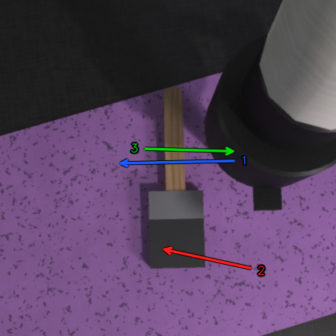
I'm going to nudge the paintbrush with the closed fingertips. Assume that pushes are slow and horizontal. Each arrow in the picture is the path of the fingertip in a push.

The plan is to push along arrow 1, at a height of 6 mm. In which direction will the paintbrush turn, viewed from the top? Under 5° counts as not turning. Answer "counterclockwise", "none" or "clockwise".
counterclockwise
